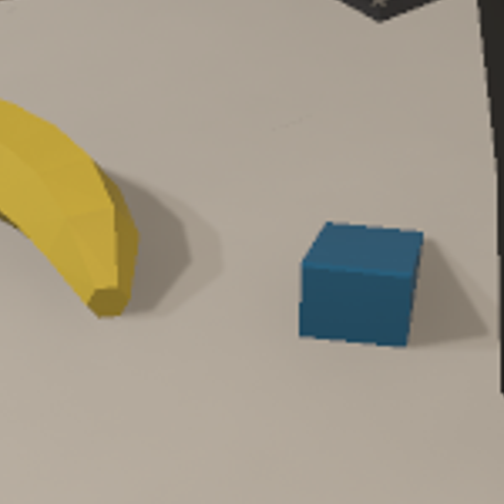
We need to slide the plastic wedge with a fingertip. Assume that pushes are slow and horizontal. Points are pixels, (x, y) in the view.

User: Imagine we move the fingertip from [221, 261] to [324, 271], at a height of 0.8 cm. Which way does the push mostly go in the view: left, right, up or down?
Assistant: right

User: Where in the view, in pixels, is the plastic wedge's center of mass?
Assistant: [362, 276]

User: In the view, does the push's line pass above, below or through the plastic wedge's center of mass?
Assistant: Through it

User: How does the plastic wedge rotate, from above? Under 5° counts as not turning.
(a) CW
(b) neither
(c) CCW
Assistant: b
